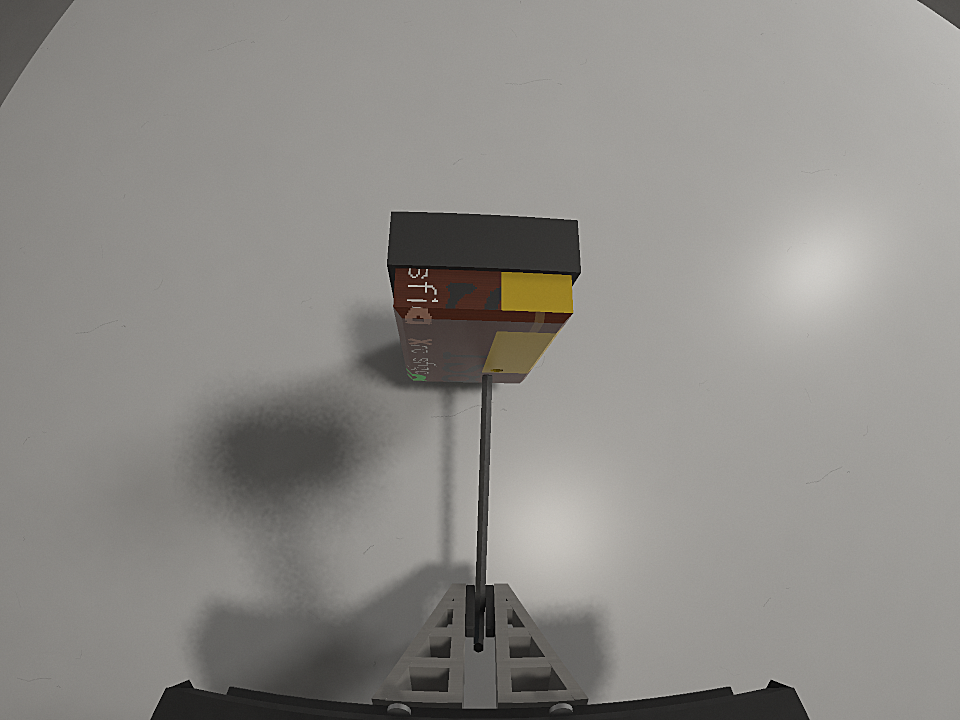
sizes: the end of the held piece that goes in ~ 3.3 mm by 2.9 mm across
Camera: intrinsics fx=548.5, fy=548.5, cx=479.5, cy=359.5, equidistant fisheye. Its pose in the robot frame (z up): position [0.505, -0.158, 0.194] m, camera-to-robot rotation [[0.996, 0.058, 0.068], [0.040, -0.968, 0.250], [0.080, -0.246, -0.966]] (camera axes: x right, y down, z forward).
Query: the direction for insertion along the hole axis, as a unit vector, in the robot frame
[-0.03, 1.00, 0.00]
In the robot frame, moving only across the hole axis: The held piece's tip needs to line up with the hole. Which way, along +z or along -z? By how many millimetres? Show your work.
Move right ≈ 2.6 mm, along [0.99, 0.03, 0.10]
Move farther from the camera ≈ -0.8 mm, along [0.10, 0.00, -0.99]
z: 2.6 × 0.1 + -0.8 × -0.99 = 1.1 mm
Answer: +z, 1.1 mm
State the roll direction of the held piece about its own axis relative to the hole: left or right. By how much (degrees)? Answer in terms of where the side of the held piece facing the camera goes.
Hard to tell from this view: probably between 13 deg left and 27 deg right. A closer look or another angle would help.
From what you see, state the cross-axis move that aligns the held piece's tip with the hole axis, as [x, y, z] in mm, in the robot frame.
[2.5, 0.1, 1.1]
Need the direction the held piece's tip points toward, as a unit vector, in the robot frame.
[-0.01, 1.00, 0.09]
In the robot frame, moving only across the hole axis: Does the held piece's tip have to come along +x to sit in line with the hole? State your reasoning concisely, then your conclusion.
Move right ≈ 2.6 mm, along [0.99, 0.03, 0.10]
Move farther from the camera ≈ -0.8 mm, along [0.10, 0.00, -0.99]
x: 2.6 × 0.99 + -0.8 × 0.1 = 2.5 mm
Answer: Yes
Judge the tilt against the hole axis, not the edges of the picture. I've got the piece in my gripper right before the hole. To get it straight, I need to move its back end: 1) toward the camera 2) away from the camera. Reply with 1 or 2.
1
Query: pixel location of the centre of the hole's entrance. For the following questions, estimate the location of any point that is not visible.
(496, 370)
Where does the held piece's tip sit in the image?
(487, 375)
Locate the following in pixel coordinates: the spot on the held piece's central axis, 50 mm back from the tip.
(481, 552)
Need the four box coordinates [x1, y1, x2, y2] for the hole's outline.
[490, 368, 503, 372]
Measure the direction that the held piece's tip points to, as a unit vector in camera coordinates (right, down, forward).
[0.03, -0.99, 0.16]
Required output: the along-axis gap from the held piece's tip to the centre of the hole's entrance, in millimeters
1.2 mm
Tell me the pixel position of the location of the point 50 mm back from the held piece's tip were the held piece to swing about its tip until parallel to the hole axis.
(486, 554)
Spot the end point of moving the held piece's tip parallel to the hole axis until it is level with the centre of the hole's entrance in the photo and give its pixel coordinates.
(487, 371)
